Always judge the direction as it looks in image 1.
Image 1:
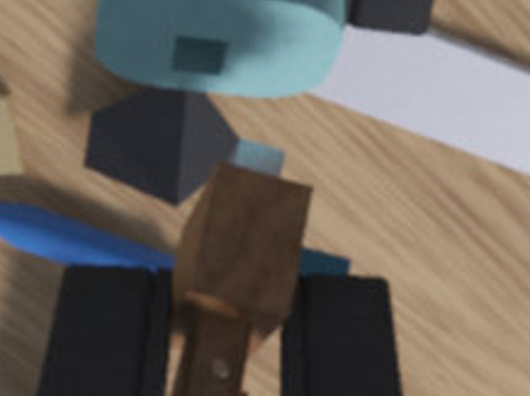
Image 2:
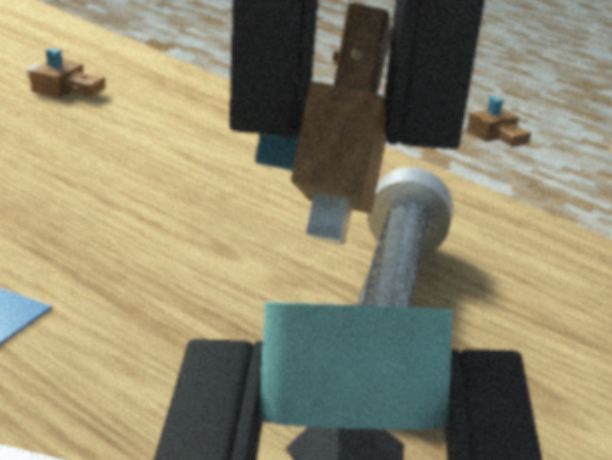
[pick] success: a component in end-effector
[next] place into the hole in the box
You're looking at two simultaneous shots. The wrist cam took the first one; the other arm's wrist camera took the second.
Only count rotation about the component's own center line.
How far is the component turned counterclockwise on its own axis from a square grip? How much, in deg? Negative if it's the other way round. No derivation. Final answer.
-11

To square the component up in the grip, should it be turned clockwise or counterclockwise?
Counterclockwise
